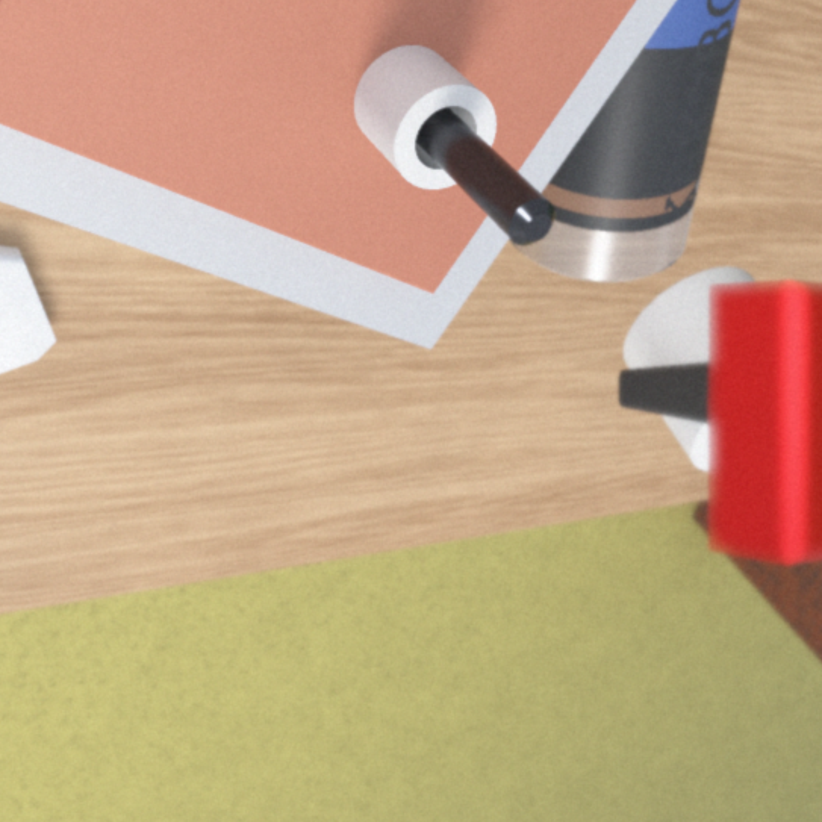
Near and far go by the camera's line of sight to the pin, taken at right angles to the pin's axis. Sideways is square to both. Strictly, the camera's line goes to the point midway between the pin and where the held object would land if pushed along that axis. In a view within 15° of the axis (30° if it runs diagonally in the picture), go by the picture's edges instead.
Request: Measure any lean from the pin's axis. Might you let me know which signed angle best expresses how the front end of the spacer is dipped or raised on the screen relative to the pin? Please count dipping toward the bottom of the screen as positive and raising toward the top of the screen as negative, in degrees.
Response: -9°
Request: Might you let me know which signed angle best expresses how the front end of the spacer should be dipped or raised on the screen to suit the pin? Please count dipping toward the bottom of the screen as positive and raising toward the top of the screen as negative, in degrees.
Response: +9°
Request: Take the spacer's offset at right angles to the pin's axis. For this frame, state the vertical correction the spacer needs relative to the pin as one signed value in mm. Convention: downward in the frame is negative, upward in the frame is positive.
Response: -5 mm
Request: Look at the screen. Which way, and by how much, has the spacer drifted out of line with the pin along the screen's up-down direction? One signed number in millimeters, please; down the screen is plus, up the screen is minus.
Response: -5 mm
